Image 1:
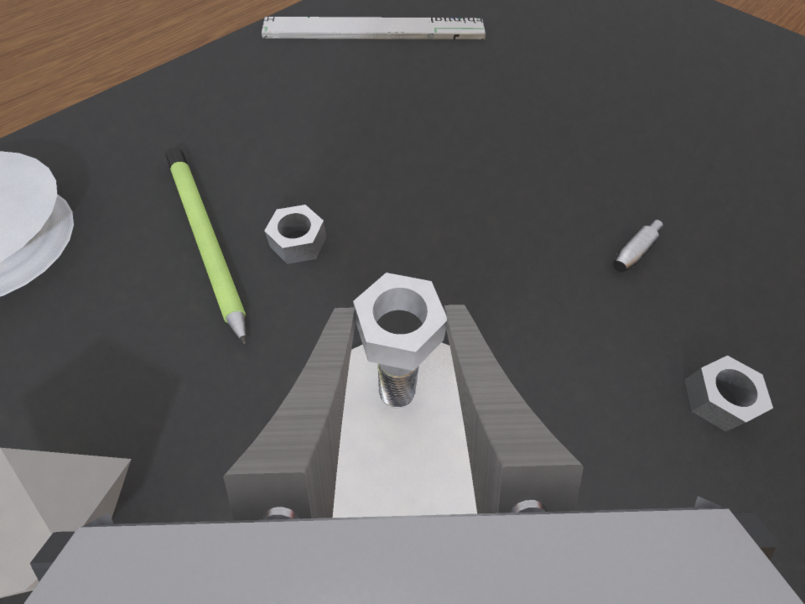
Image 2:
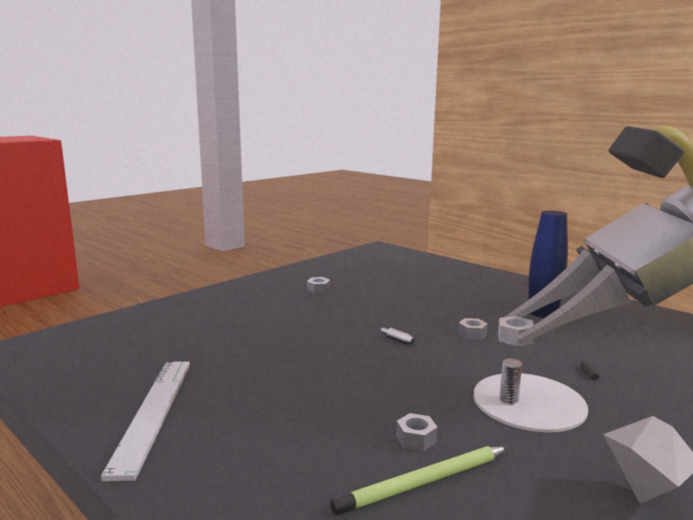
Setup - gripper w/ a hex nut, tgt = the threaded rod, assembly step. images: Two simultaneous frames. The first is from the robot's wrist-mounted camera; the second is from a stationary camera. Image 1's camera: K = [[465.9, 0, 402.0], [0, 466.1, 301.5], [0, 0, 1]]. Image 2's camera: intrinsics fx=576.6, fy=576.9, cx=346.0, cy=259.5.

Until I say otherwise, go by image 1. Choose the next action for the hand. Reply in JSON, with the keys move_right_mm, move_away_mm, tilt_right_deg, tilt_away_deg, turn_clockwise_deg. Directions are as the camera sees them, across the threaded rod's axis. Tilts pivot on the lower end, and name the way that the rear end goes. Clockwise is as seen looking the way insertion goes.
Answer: {"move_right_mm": 0.1, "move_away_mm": 0.2, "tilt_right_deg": 0, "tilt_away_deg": -1, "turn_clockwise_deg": 0}
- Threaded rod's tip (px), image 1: (398, 357)
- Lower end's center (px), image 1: (399, 331)
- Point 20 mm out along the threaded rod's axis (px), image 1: (399, 332)
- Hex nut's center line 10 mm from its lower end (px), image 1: (399, 316)
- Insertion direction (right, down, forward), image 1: [-0.02, 0.52, 0.85]
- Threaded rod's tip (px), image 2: (512, 362)
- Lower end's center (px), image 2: (515, 338)
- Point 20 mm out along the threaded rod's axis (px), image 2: (514, 339)
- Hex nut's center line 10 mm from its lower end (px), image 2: (516, 327)
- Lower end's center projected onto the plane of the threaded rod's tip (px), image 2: (512, 362)
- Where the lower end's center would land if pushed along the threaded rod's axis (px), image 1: (398, 358)
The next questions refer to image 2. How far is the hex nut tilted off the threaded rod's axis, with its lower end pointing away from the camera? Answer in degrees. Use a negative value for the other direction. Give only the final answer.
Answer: 0
